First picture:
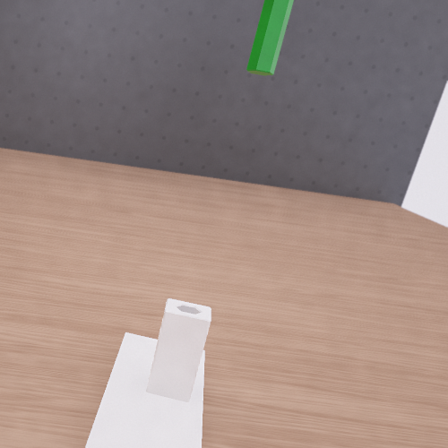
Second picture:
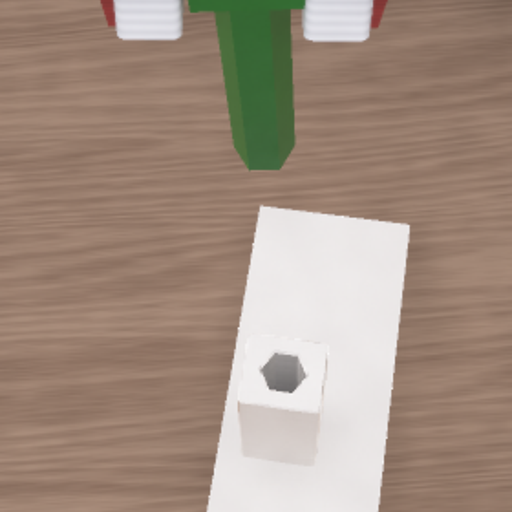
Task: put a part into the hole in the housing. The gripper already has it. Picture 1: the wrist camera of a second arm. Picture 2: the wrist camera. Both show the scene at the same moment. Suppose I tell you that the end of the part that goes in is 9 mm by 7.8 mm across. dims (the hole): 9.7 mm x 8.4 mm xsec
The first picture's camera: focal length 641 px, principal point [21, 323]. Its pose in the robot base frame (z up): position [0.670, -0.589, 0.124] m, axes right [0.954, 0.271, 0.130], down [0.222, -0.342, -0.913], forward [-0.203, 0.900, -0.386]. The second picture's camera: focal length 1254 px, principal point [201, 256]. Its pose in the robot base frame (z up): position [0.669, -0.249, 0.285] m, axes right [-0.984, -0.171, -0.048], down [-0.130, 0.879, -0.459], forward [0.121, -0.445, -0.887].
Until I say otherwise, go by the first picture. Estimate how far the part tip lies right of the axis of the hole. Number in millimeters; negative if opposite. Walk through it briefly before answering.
Tip at [259, 73], hole at [188, 308]
Gap along the axis ≈ 86.3 mm
Pushed straight in, it lands at [198, 311]
Its miss has a component of 10.0 px right
Scale that way ≈ 2.67 px/mm
Offset = 10.0 / 2.67 = 3.7 mm
=> 3.7
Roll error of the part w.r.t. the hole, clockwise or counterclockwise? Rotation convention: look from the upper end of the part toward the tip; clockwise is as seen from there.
Counterclockwise
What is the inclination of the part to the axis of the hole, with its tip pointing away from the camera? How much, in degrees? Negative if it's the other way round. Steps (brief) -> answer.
If it were straight, the part would be seen about 91° from end-on
It's seen about 98° from end-on
Its upper end leans 98 - 91 = 7° away from the camera, so its tip points towards the camera
=> -7
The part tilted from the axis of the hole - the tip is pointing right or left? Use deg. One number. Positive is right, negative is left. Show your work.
Tip at [259, 73]
20 mm back along its center line: [276, 8]
If it were straight, that would be at [276, 7]
The difference has a component of 0.6 px right
At about 3.23 px/mm, that's 0.6 / 3.23 = 0.2 mm
Its upper end leans asin(0.2 / 20) = 1° that way, so its tip points left
=> -1
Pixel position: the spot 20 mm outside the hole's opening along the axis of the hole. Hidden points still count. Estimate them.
[200, 259]
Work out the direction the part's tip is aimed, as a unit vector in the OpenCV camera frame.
[-0.18, 0.95, 0.27]
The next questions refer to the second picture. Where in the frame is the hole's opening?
[283, 372]
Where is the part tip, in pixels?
[264, 146]
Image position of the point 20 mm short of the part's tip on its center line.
[258, 82]
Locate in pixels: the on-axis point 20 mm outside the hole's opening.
[284, 333]
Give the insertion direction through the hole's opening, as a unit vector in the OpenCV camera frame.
[0.05, 0.46, 0.89]
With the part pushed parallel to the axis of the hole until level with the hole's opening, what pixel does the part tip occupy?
[266, 368]
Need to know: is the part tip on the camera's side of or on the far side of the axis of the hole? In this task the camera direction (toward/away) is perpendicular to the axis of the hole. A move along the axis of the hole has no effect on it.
Far side
